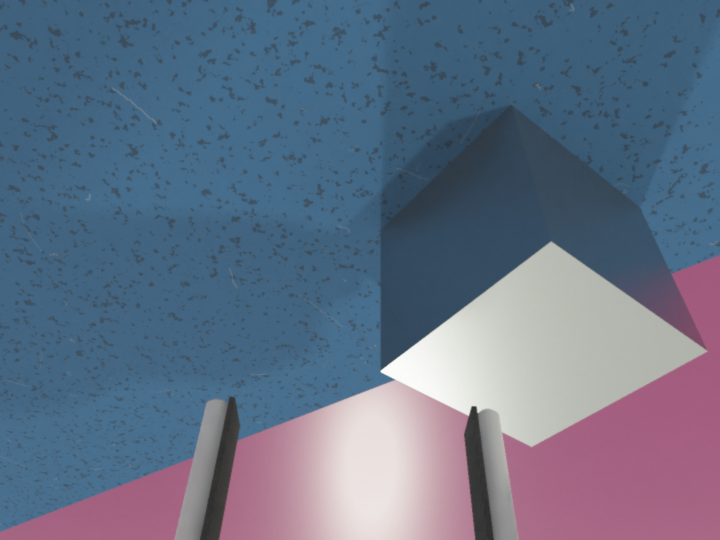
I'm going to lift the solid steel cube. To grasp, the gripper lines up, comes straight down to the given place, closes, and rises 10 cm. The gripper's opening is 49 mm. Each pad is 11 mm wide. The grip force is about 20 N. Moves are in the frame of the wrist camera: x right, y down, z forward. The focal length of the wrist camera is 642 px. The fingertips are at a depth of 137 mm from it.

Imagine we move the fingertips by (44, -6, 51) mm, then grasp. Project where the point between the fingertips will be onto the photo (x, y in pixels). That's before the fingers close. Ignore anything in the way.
(505, 357)

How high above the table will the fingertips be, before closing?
31 mm

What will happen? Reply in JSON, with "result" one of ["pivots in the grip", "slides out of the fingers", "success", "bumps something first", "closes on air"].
{"result": "slides out of the fingers"}
